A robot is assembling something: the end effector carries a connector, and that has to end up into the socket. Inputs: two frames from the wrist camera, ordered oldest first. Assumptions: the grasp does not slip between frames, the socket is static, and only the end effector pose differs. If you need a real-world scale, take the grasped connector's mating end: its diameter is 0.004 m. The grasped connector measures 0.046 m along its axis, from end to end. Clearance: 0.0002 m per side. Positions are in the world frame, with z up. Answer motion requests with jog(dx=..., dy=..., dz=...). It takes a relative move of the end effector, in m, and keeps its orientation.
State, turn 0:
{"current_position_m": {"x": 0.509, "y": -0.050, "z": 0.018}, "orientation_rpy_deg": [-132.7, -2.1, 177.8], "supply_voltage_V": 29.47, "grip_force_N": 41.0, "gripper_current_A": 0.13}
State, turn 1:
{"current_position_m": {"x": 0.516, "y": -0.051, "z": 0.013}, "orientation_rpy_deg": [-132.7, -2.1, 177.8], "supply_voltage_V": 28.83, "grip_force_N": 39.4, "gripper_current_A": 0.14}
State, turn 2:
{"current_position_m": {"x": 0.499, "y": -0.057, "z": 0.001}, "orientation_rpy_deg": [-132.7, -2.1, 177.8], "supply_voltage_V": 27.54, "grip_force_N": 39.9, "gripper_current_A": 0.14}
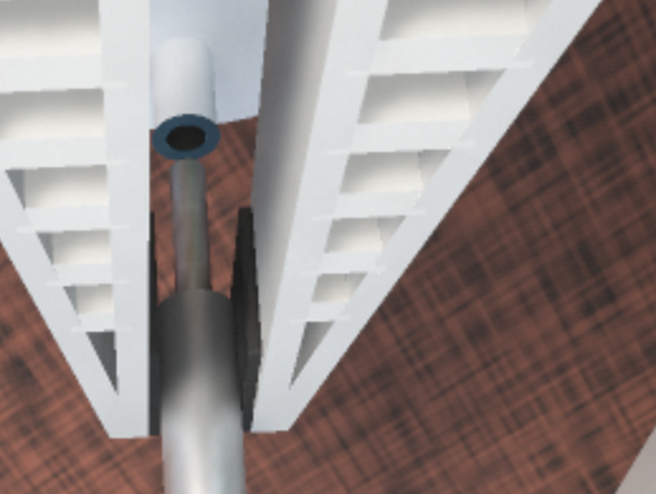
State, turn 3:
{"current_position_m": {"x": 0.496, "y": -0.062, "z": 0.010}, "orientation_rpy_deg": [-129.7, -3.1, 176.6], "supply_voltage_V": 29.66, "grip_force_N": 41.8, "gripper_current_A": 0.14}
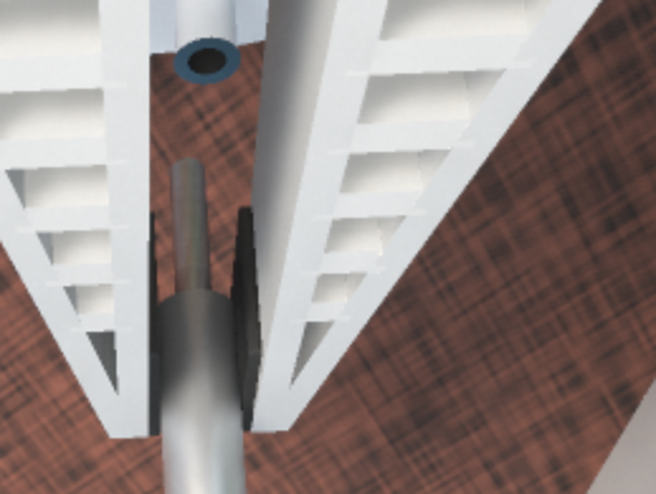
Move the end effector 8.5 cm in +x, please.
jog(dx=0.085, dy=0.000, dz=0.000)
